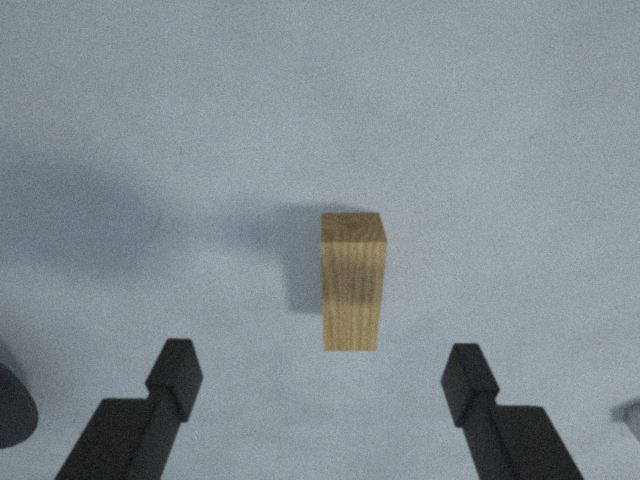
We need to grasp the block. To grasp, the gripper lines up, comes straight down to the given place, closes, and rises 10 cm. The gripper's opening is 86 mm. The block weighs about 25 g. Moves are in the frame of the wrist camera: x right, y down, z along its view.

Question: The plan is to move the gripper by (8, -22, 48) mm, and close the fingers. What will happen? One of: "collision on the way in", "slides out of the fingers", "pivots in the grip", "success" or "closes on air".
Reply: success

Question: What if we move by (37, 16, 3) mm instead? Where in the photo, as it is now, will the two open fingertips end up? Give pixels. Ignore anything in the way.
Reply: (305, 400) and (546, 405)

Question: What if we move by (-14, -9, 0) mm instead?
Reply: (157, 334) and (404, 338)
